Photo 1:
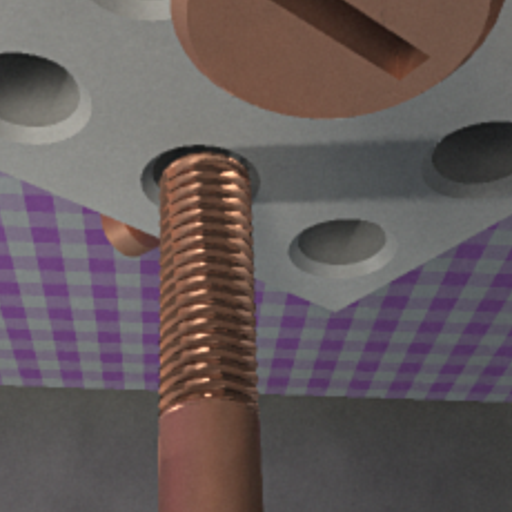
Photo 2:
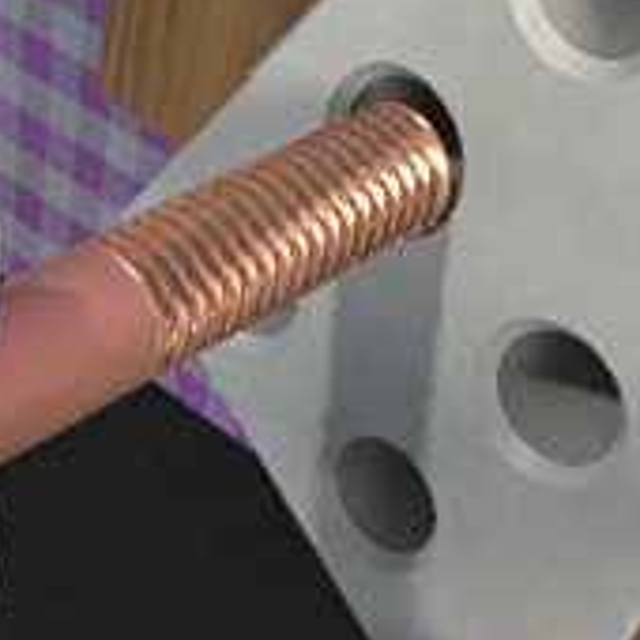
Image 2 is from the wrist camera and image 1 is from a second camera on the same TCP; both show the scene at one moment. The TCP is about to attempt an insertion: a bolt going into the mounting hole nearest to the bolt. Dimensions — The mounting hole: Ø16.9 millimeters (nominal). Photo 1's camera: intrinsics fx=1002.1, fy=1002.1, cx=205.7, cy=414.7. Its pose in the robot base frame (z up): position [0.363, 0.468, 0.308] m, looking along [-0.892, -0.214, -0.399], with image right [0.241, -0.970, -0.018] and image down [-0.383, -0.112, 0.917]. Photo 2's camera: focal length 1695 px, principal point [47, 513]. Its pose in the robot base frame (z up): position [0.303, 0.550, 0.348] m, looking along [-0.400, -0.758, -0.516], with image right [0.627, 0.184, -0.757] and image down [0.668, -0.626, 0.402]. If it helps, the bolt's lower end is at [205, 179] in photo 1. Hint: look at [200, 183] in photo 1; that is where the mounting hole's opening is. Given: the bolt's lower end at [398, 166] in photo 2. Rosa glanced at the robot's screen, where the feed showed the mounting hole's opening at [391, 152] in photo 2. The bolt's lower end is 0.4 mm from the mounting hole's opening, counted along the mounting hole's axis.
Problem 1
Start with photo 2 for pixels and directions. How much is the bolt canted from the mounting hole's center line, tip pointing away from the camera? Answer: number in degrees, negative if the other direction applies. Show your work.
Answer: If it were straight, the bolt would be seen about 44° from end-on
It's seen about 44° from end-on
Its rear end leans 44 - 44 = 0°
=> 0
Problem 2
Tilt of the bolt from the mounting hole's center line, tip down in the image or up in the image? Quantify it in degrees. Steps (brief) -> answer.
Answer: Tip at [398, 166]
50 mm back along its center line: [77, 332]
If it were straight, that would be at [71, 314]
The difference has a component of 18.4 px down in the image
At about 10.1 px/mm, that's 18.4 / 10.1 = 1.8 mm
Its rear end leans asin(1.8 / 50) = 2° that way, so its tip points up in the image
=> 2° up
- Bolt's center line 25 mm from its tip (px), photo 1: [207, 305]
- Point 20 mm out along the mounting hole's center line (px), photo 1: [198, 283]
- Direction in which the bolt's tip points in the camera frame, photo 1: [-0.01, -0.91, 0.42]
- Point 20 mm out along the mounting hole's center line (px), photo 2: [271, 206]
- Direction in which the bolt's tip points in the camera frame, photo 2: [0.74, -0.44, 0.51]
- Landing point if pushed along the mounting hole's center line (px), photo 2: [400, 164]
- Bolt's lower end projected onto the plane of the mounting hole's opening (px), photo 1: [205, 177]
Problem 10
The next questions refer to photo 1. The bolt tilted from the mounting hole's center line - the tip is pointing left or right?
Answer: Left
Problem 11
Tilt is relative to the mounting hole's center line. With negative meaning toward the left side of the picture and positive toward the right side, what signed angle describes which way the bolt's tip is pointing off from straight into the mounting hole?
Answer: -2°
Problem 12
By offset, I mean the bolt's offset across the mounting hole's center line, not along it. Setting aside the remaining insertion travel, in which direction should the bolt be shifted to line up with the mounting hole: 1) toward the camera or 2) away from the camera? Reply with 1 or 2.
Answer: 2
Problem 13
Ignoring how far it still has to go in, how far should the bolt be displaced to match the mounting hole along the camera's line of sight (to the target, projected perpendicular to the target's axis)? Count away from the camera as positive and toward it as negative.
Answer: +1.6 mm
